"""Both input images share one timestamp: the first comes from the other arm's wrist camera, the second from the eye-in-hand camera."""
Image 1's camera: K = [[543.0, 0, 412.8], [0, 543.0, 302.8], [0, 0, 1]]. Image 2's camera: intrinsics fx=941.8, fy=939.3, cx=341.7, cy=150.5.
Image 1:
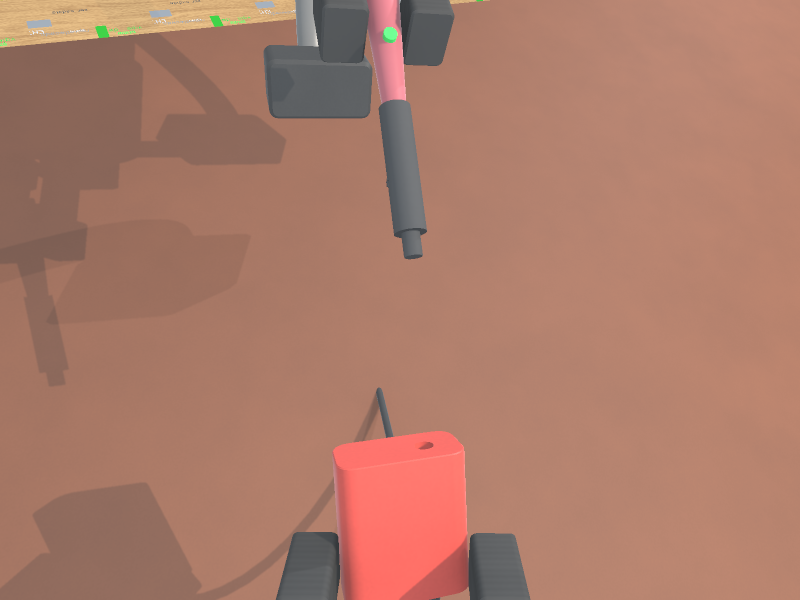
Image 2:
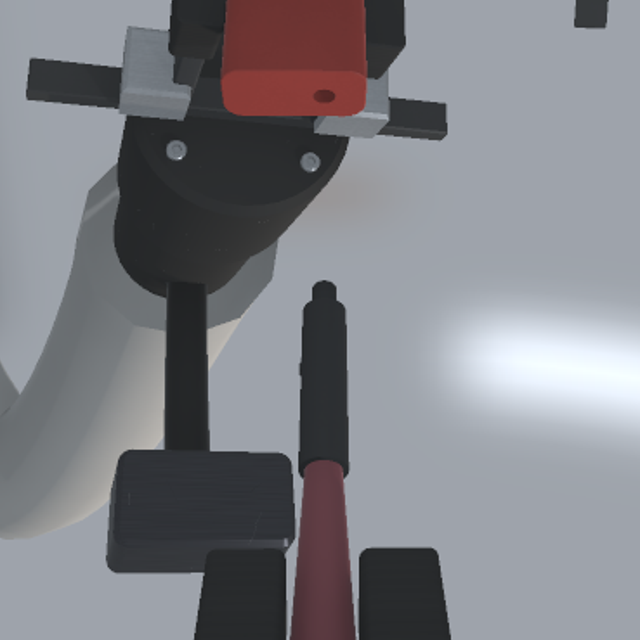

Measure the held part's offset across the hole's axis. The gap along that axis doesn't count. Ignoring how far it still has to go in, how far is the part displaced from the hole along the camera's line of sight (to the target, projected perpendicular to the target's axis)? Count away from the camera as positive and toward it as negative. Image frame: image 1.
+1 mm
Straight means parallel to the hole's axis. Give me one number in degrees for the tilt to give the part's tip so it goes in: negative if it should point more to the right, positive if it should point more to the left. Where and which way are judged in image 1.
+4°
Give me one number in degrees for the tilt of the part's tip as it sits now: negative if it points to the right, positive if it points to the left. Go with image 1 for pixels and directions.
-4°
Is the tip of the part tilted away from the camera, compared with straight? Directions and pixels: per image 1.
No
